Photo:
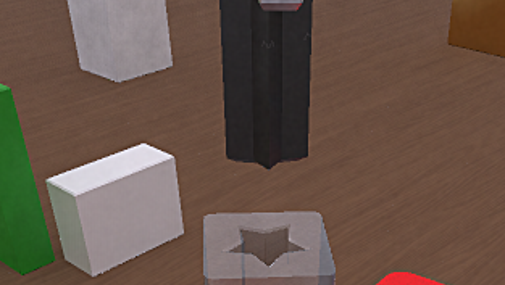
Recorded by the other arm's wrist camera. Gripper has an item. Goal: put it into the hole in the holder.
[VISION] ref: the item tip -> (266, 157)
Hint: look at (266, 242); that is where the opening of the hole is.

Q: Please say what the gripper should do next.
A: It's lined up and straight, so guide it straight in.
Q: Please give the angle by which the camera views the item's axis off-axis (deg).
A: 67°
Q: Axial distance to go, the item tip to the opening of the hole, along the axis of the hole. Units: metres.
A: 0.0146 m
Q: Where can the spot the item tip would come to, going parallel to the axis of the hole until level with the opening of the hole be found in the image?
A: (267, 242)
